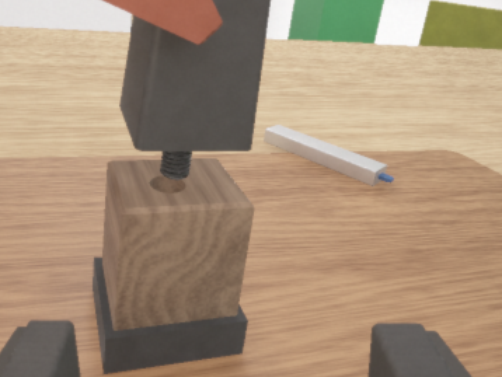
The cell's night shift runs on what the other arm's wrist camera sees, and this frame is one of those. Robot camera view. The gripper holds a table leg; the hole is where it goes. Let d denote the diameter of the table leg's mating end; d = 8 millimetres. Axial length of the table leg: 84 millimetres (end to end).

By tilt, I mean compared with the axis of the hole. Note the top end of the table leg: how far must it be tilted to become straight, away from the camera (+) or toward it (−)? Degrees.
3°
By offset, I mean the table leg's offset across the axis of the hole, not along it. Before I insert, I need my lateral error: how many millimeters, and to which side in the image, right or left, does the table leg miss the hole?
1.4 mm, right
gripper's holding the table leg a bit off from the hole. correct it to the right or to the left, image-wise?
to the left
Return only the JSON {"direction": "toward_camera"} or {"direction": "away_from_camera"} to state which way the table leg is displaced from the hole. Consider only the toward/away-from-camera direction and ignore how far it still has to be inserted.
{"direction": "away_from_camera"}
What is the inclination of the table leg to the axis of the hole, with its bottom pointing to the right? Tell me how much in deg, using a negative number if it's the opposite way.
-2
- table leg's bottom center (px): [174, 172]
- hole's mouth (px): [167, 184]
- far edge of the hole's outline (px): [168, 175]
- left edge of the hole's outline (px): [149, 182]
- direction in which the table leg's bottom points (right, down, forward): [-0.13, 0.93, 0.35]
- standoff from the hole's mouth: 2.1 mm
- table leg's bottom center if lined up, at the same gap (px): [168, 176]
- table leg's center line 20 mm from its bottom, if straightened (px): [181, 99]
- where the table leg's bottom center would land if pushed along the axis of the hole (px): [173, 179]
